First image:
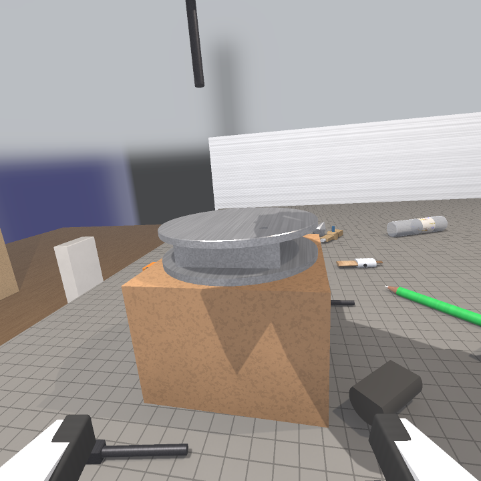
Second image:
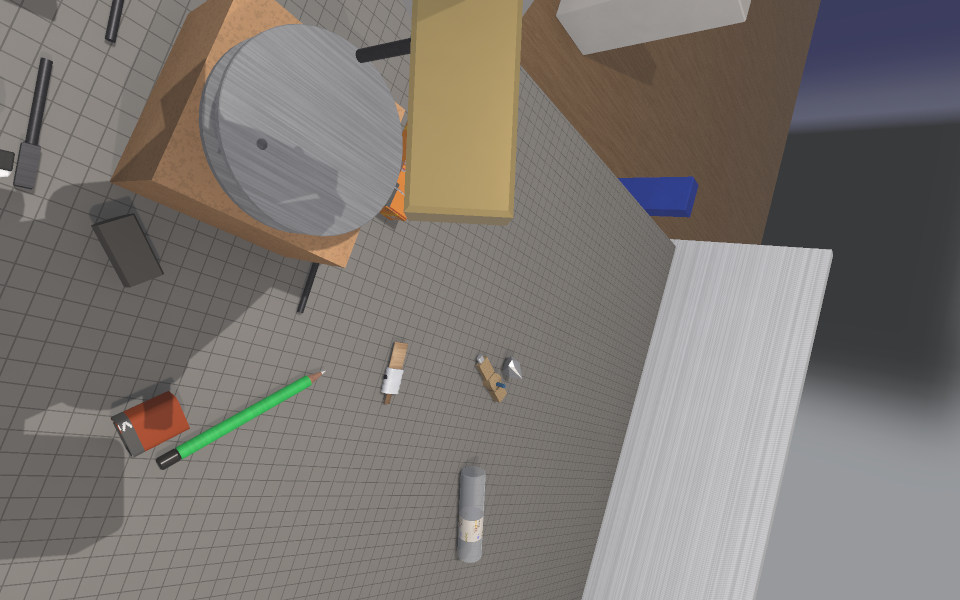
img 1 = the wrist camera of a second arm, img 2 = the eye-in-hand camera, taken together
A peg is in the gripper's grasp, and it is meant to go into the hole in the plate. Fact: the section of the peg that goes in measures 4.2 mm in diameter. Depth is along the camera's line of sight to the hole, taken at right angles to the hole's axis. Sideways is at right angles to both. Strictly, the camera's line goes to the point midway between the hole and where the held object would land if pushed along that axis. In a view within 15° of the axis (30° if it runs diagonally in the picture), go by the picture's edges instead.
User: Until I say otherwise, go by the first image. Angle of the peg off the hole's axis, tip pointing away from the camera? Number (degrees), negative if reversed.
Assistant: -8
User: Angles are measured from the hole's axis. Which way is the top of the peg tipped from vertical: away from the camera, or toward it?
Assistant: away
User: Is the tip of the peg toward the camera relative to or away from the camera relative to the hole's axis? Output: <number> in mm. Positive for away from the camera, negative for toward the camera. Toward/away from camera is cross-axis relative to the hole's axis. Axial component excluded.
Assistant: -0.6
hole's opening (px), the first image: (263, 228)
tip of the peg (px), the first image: (199, 85)
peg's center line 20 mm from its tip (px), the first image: (194, 35)
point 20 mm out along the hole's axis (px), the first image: (261, 186)
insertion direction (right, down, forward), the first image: [0.07, 0.96, 0.26]
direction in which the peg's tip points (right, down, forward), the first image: [0.10, 0.99, 0.13]
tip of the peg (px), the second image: (360, 56)
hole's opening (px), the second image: (262, 144)
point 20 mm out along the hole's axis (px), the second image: (285, 140)
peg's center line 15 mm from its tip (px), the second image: (394, 49)
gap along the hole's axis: 64.4 mm
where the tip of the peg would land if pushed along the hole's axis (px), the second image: (269, 84)
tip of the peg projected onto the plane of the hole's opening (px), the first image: (213, 232)
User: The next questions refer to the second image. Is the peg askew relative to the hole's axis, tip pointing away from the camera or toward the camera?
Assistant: toward
